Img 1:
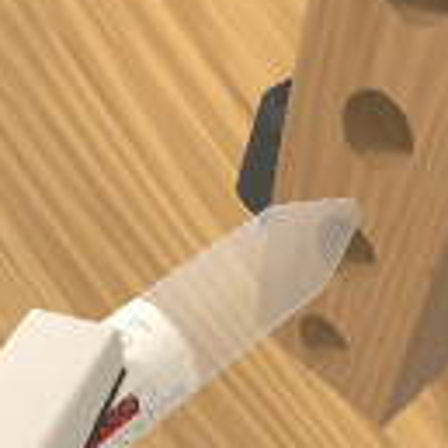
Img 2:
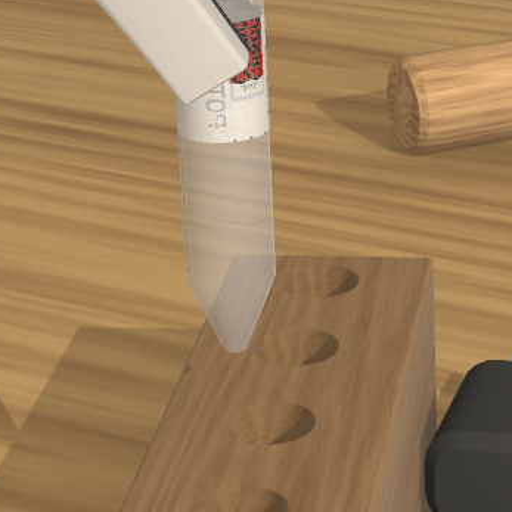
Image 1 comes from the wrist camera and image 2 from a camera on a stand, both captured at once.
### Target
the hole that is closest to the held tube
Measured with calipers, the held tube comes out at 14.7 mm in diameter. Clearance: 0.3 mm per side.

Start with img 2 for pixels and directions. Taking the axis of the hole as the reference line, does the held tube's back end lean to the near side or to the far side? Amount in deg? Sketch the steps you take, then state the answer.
If it were straight, the held tube would be seen about 64° from end-on
It's seen about 67° from end-on
Its back end leans 67 - 64 = 3° to the far side, so its tip points to the near side
Final answer: far side, 3 degrees

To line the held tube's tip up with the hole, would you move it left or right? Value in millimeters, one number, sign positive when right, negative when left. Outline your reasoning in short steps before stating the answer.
Tip at (235, 348), hole at (270, 422)
Gap along the axis ≈ 10.8 mm
Pushed straight in, it lands at (239, 405)
Its miss has a component of 30.1 px left
Scale that way ≈ 5.94 px/mm
Offset = 30.1 / 5.94 = 5.1 mm
Final answer: 5.1

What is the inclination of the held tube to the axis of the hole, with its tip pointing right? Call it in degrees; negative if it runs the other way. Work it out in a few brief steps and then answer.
Tip at (235, 348)
30 mm back along its center line: (226, 179)
If it were straight, that would be at (224, 182)
The difference has a component of 1.8 px right
At about 6.16 px/mm, that's 1.8 / 6.16 = 0.3 mm
Its back end leans asin(0.3 / 30) = 1° that way, so its tip points left
Final answer: -1

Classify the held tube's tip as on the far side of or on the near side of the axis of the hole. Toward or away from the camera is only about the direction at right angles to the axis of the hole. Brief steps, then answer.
Img 2: tip at (235, 348), hole at (270, 422)
Img 1: tip at (353, 207), hole at (376, 132)
Let g be the gap along the axis, d the offset away from img 2's camera, and s the offset to the right in img 2
s ≈ -5.1 mm
In img 2 it looks 12.9 mm out along the axis: 0.89 g + 0.47 d = 12.9
In img 1 it looks 8.6 mm across the axis (down is positive): 0.72 d - 0.69 s = 8.6
Solving: g = 10.8 mm, d = 7.1 mm
Final answer: far side
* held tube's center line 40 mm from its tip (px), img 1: (156, 351)
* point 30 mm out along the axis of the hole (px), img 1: (239, 212)
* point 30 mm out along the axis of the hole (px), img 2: (260, 258)
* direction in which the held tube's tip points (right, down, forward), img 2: [0.01, 0.93, 0.36]
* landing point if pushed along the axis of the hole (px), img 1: (397, 179)

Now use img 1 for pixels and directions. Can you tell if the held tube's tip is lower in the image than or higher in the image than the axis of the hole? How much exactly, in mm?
lower, 8.5 mm
